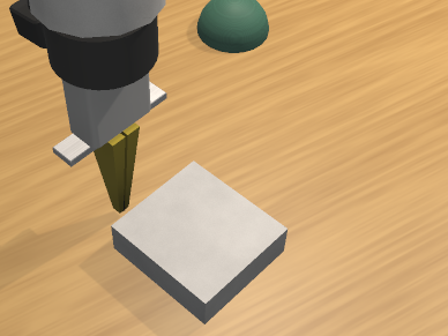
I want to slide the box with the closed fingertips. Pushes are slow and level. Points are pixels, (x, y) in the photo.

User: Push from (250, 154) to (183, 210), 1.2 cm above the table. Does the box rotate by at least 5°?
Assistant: Yes
